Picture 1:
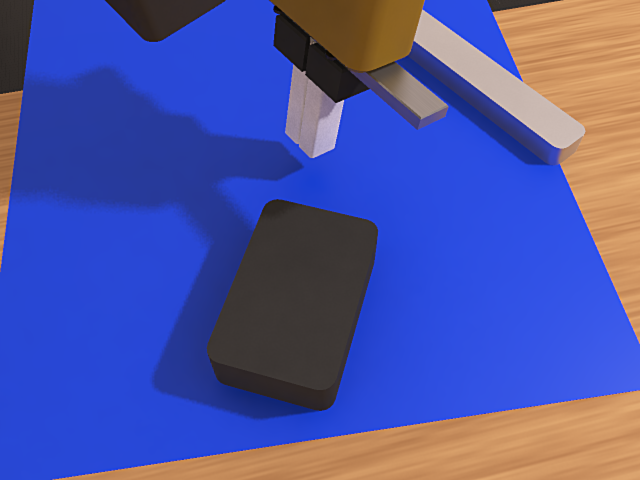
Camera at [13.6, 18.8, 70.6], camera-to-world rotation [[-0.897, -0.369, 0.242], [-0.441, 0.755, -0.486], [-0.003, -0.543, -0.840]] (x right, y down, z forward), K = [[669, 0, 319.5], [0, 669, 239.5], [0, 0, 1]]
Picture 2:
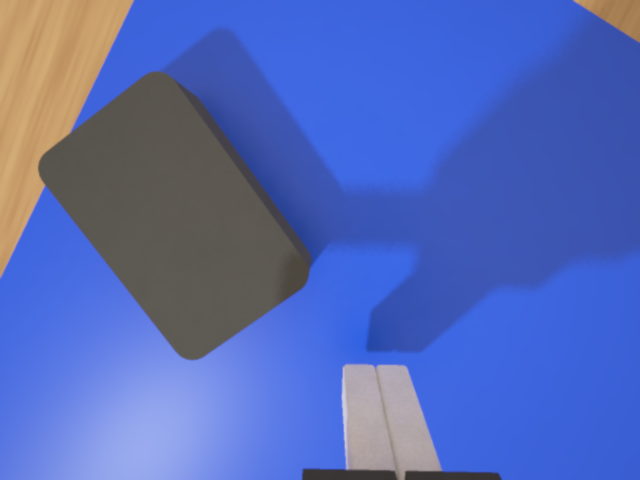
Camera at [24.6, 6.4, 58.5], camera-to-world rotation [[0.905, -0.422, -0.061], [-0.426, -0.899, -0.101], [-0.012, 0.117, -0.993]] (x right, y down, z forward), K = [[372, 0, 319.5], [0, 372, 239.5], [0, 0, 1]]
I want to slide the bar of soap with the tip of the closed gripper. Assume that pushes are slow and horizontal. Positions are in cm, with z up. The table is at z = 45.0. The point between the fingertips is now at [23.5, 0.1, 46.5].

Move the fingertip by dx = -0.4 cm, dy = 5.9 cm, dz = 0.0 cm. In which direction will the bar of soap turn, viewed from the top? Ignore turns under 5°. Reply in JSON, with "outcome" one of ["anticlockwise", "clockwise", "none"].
{"outcome": "anticlockwise"}

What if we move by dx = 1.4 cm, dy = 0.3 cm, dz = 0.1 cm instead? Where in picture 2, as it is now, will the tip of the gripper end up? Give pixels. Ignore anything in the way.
[408, 359]
